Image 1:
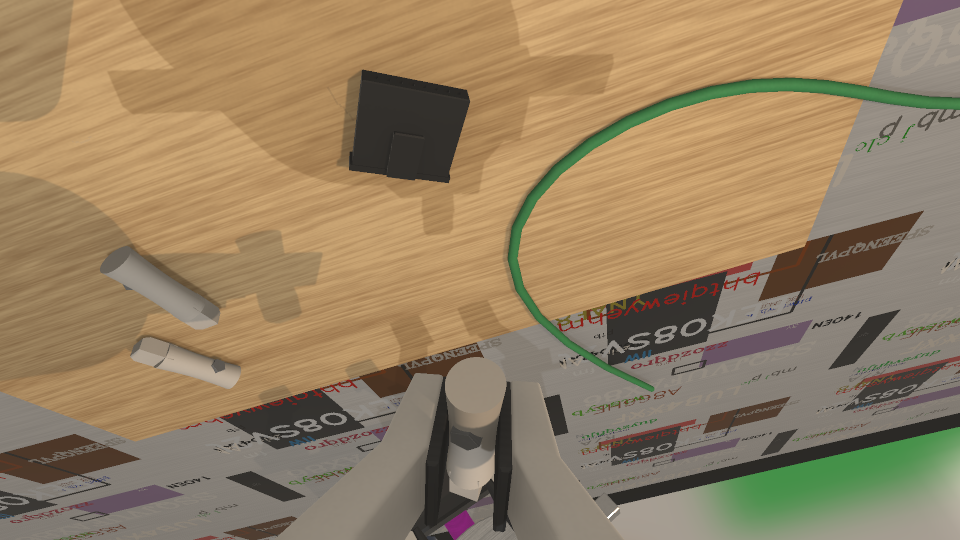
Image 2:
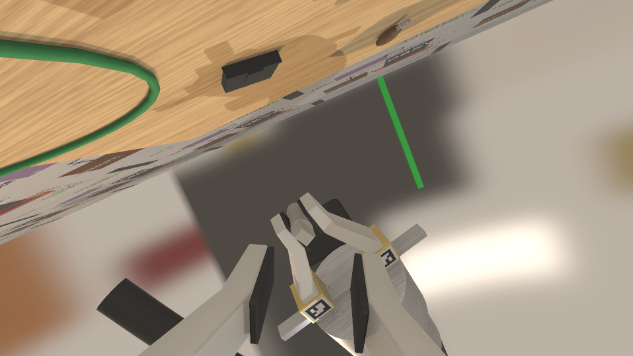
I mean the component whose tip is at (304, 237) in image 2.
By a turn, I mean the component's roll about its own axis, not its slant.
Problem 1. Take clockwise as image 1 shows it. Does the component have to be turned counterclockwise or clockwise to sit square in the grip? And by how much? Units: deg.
Counterclockwise, 15.2°

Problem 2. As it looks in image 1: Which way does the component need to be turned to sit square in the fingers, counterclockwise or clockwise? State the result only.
Counterclockwise

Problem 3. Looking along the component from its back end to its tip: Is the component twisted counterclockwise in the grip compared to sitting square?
No

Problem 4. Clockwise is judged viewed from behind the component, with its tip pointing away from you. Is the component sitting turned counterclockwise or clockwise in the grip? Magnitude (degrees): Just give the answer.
Clockwise, 15.2°
